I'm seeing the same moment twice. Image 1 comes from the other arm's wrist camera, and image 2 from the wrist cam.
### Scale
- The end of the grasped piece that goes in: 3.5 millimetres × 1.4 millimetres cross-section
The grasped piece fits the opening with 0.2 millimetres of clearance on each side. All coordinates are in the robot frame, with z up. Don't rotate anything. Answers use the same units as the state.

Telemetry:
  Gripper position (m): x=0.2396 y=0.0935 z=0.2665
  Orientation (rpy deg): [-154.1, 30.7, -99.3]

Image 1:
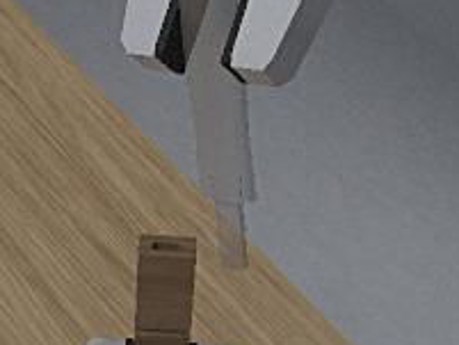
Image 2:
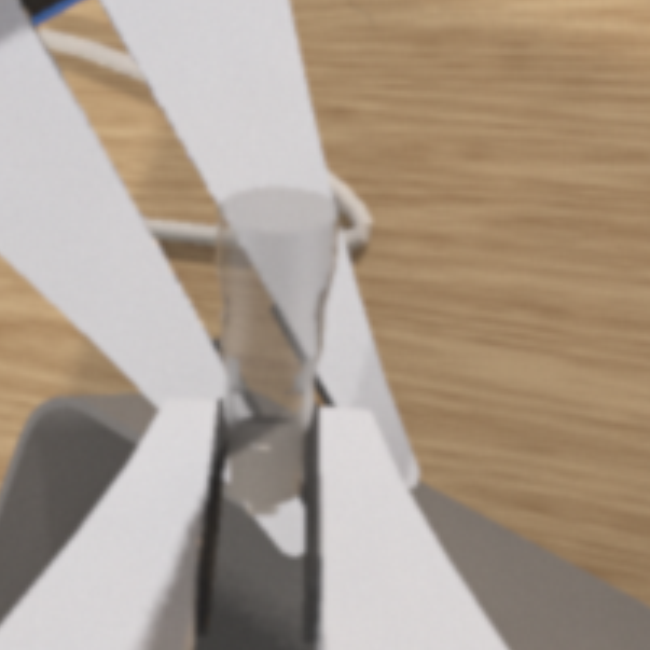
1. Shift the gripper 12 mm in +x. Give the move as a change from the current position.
x=0.0120 y=0.0000 z=0.0000
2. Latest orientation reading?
[-154.1, 30.7, -99.3]
